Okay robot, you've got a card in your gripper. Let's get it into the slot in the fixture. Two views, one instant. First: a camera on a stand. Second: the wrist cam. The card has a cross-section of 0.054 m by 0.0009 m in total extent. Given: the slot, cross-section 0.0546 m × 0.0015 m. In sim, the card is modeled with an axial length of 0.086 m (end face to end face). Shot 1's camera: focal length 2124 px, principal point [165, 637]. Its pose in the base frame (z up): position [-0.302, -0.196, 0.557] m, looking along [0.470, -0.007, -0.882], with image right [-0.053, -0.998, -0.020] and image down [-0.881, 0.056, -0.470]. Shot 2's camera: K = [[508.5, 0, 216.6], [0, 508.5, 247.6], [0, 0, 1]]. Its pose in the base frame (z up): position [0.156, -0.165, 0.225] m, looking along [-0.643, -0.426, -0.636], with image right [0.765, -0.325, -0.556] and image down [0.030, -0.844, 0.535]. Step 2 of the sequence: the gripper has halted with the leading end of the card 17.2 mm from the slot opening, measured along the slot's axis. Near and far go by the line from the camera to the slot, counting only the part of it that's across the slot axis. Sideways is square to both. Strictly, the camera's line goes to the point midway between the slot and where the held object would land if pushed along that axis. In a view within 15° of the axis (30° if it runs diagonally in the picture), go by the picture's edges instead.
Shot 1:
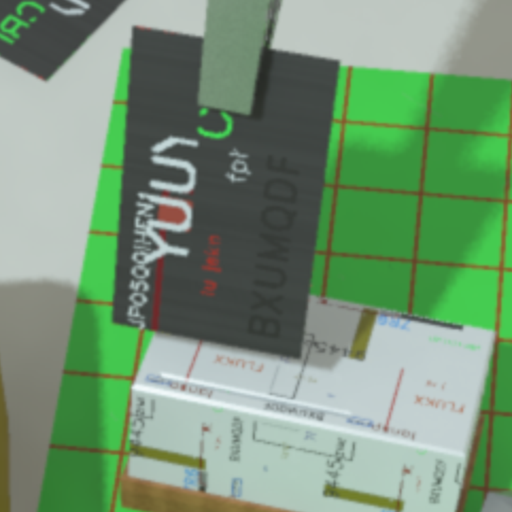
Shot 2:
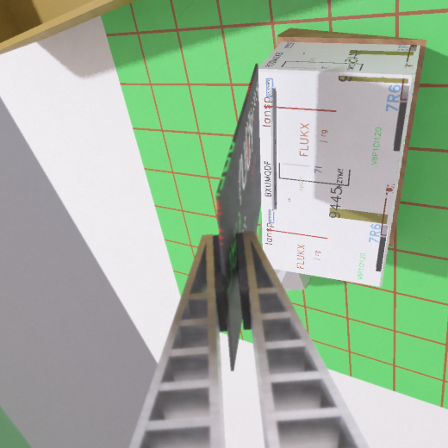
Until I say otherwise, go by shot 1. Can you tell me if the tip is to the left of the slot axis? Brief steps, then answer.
Tip at [205, 341], slot at [254, 395]
Gap along the axis ≈ 17.2 mm
Pushed straight in, it lands at [202, 387]
Its miss has a component of 53.0 px to the left
Scale that way ≈ 3.54 px/mm
Offset = 53.0 / 3.54 = 15.0 mm
Answer: Yes
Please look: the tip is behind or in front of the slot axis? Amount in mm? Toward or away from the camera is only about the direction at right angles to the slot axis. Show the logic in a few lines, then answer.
Shot 1: tip at [205, 341], slot at [254, 395]
Shot 2: tip at [258, 138], slot at [274, 154]
Let g be the gap along the axis, d the offset away from shot 1's camera, and s the offset to the right in shot 1
s ≈ -15.0 mm
In shot 1 it looks 13.6 mm out along the axis: 0.74 g + 0.67 d + 0.01 s = 13.6
In shot 2 it looks -2.2 mm out along the axis: 0.51 g - 0.52 d + 0.68 s = -2.2
Solving: g = 17.2 mm, d = 1.5 mm
Answer: 1.5 mm behind
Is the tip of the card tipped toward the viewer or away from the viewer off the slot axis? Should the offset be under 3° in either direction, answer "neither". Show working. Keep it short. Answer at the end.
If it were straight, the card would be seen about 49° from end-on
It's seen about 61° from end-on
Its tail end leans 61 - 49 = 12° away from the viewer, so its tip points toward the viewer
Answer: Toward
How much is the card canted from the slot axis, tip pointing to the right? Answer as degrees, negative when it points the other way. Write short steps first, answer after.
Tip at [205, 341]
50 mm back along its center line: [222, 174]
If it were straight, that would be at [216, 193]
The difference has a component of 4.4 px to the right
At about 3.83 px/mm, that's 4.4 / 3.83 = 1.1 mm
Its tail end leans asin(1.1 / 50) = 1° that way, so its tip points to the left
Answer: -1
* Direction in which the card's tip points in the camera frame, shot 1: [-0.08, 0.79, 0.61]
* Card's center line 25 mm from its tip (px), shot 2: [251, 170]
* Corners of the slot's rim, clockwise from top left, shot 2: [272, 90], [275, 91], [276, 209], [273, 208]
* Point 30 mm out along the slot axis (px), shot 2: [253, 191]
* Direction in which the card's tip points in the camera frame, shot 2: [0.15, -0.60, 0.79]
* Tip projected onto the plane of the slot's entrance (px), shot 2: [271, 119]
